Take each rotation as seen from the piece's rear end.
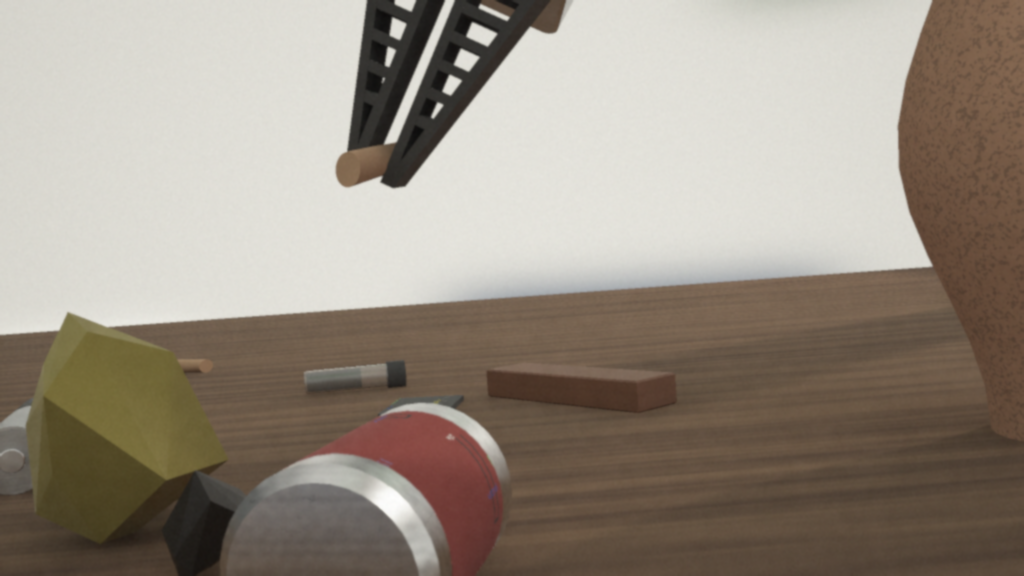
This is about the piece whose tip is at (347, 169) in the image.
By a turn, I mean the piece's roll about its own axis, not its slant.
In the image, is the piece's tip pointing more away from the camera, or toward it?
Toward

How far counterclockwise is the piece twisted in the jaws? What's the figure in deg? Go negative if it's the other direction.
-18

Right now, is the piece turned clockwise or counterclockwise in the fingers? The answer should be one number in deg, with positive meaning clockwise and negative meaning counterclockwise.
18
